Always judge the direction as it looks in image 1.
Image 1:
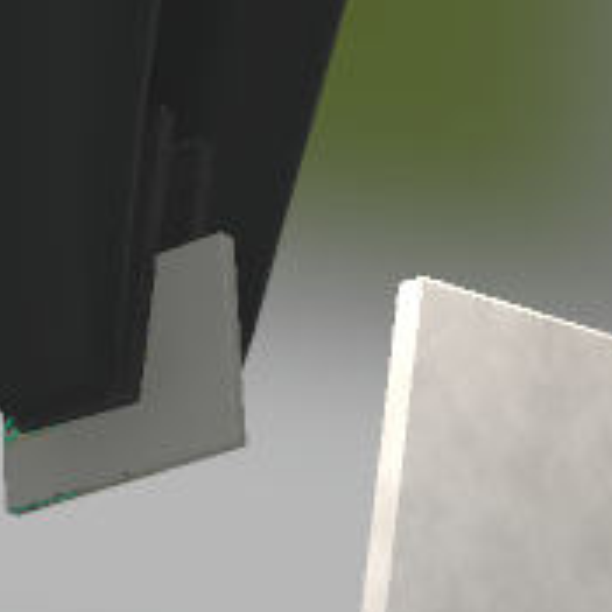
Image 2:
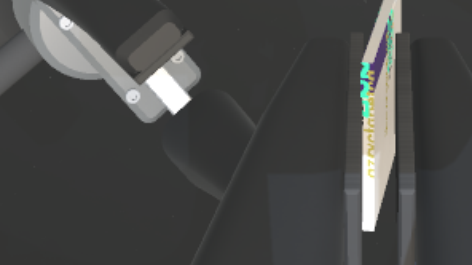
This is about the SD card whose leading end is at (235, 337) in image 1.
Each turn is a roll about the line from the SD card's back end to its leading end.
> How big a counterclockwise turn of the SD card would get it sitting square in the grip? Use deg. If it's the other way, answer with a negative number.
-11
